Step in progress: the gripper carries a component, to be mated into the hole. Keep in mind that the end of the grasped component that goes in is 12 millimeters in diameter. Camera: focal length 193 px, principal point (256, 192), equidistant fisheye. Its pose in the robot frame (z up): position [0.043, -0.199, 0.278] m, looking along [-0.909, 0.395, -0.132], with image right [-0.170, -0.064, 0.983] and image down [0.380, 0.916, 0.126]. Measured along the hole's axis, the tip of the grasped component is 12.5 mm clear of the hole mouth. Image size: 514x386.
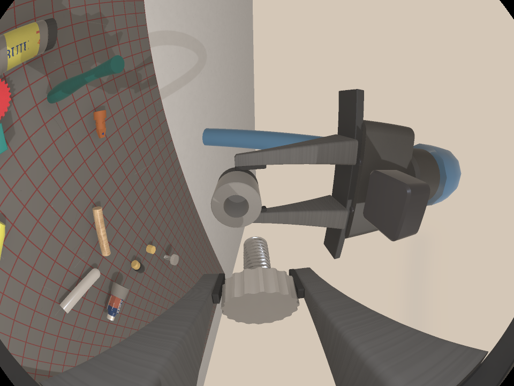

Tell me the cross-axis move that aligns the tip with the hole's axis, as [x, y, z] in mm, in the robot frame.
[2.3, -14.1, -9.7]

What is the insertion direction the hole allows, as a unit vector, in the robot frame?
[-0.97, 0.00, -0.23]

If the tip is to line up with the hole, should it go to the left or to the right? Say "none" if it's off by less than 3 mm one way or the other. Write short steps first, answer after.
Tip at (255, 244), hole at (236, 206)
Gap along the axis ≈ 12.5 mm
Pushed straight in, it lands at (254, 230)
Its miss has a component of 17.7 px to the right
Scale that way ≈ 1.91 px/mm
Offset = 17.7 / 1.91 = 9.3 mm
=> left

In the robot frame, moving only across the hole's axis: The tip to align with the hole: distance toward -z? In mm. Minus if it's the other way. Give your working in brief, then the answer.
Move to the right ≈ -9.3 mm, along [-0.23, -0.05, 0.97]
Move further from the camera ≈ -14.6 mm, along [-0.01, 1.00, 0.05]
z: -9.3 × 0.97 + -14.6 × 0.05 = -9.8 mm
=> 9.8

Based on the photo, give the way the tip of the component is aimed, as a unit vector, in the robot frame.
[-0.97, -0.11, -0.23]

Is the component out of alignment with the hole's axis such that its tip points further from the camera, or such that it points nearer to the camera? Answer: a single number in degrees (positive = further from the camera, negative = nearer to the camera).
-6

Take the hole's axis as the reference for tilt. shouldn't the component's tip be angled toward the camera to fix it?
no

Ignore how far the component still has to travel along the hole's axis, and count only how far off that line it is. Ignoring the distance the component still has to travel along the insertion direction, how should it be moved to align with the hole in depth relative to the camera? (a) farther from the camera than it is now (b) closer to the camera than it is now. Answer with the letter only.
b

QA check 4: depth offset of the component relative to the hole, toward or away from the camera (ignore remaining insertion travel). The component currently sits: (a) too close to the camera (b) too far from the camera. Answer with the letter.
b

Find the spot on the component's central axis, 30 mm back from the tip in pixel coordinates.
(259, 298)

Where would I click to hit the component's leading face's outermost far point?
(255, 252)

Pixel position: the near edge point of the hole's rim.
(235, 194)

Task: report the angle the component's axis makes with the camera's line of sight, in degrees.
45°

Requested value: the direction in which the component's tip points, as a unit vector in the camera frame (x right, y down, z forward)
[-0.06, -0.50, 0.86]

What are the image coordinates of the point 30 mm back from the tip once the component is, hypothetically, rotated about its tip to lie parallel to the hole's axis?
(259, 293)
